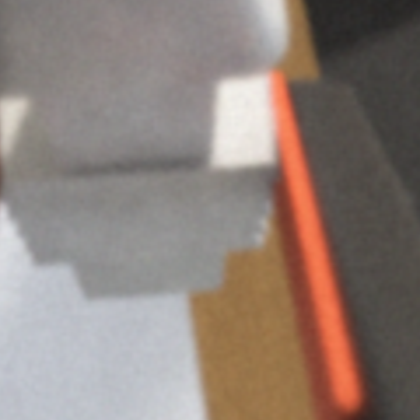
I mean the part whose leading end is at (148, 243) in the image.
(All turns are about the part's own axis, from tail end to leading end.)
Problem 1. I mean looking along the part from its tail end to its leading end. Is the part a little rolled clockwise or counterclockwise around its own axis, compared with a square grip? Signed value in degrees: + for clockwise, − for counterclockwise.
-4

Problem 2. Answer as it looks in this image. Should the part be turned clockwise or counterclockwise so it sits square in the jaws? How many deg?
Clockwise, 4 degrees

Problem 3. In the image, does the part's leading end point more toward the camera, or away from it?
Away
